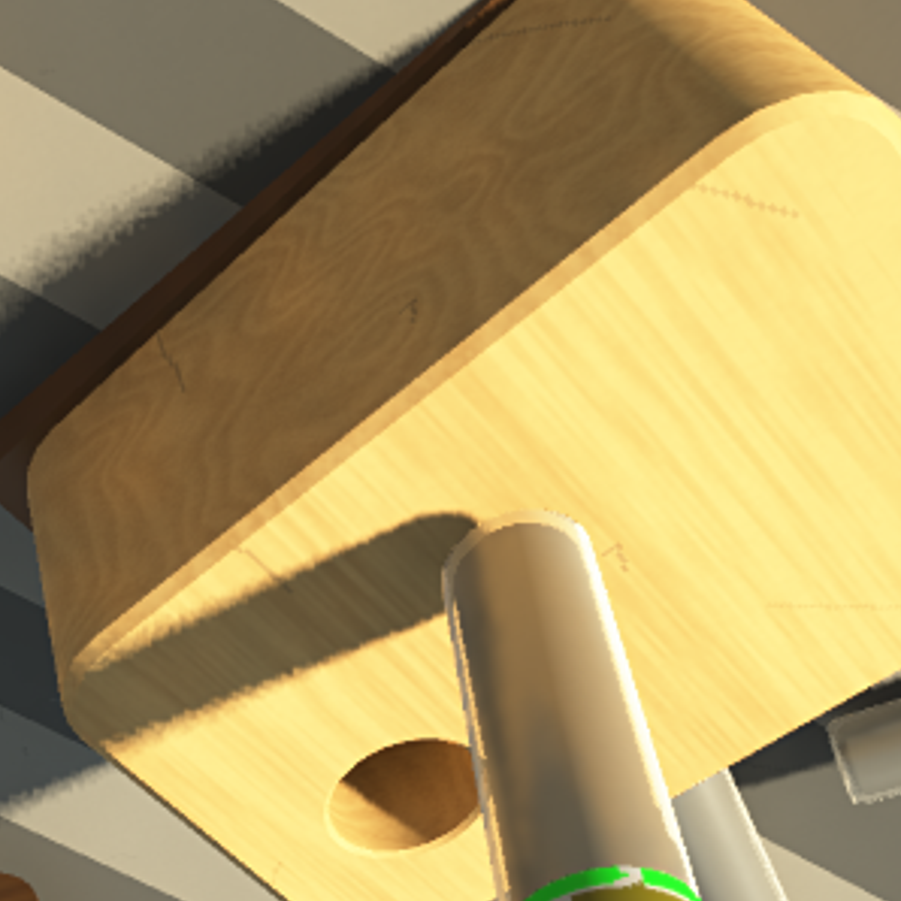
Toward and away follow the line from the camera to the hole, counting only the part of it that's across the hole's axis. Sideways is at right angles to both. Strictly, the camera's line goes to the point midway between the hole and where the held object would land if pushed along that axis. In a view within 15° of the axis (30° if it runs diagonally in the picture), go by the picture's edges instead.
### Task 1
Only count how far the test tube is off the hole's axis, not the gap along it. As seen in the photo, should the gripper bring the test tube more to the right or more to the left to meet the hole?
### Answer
It should bring it more to the left.

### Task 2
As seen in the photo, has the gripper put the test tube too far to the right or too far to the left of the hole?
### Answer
It has put it too far to the right.

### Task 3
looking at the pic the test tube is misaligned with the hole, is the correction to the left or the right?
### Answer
to the left

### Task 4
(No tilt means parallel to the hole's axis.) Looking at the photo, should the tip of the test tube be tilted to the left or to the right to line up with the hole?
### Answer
To the left.

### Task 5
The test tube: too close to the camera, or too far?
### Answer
Too close
